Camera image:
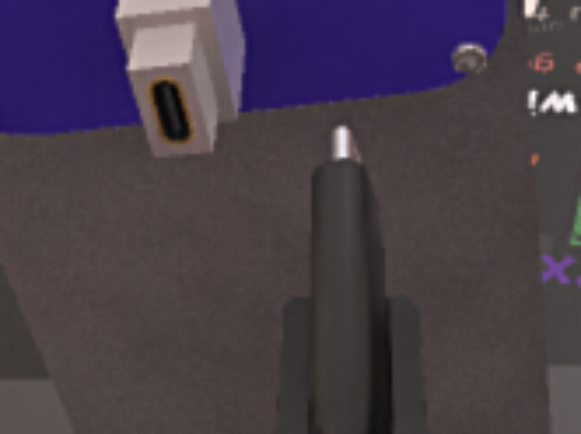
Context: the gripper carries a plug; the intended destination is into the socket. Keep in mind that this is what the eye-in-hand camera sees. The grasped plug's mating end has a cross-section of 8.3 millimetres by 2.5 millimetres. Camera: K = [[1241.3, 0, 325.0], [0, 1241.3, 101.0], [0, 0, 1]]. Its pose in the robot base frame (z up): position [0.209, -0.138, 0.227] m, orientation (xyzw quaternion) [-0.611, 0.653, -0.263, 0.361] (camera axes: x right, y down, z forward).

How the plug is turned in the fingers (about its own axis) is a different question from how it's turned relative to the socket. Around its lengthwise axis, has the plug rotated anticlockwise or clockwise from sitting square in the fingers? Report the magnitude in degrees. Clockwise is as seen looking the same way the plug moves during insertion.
13° anticlockwise
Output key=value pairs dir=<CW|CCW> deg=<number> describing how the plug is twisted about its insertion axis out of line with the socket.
dir=CCW deg=6
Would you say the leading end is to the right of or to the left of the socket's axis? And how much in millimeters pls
20 mm right
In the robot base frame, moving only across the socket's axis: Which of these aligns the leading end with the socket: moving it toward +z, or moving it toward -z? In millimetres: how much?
8 mm +z
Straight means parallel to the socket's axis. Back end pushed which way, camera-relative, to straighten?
Toward the camera.
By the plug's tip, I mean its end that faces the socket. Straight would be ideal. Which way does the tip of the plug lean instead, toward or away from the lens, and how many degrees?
Toward the lens, 3°
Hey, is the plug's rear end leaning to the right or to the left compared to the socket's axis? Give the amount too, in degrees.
0°
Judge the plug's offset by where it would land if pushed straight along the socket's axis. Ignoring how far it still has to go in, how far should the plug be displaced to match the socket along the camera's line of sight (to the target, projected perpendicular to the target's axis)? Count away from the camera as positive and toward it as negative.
-3 mm
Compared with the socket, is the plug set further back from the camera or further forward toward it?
Further back
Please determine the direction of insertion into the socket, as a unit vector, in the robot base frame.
[1.00, 0.00, 0.00]
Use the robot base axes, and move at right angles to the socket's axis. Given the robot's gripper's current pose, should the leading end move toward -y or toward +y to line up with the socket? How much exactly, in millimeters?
19 mm +y
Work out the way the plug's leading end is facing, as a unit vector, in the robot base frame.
[1.00, -0.01, 0.06]
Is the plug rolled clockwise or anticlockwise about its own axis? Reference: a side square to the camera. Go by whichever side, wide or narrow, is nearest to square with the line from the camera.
anticlockwise
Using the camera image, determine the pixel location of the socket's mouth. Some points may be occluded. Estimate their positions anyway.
(171,112)
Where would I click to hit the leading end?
(347,152)
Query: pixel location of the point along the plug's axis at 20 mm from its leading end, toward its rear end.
(348,286)
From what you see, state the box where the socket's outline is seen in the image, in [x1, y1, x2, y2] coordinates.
[151, 80, 190, 142]
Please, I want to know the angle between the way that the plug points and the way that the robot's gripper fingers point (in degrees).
5
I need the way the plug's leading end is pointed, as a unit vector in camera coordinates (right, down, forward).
[0.01, -0.65, 0.76]
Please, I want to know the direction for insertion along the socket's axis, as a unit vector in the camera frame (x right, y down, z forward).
[0.01, -0.61, 0.79]
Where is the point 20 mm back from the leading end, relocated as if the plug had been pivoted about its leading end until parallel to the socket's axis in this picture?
(348,278)
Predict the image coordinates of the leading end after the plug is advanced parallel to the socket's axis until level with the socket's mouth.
(347,145)
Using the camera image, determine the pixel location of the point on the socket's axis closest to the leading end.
(170,118)
